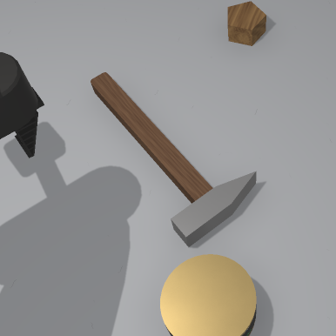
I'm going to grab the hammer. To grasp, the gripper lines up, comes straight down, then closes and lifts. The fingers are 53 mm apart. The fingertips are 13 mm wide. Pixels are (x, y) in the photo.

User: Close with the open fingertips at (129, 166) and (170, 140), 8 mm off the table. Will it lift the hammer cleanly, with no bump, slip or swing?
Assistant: No.
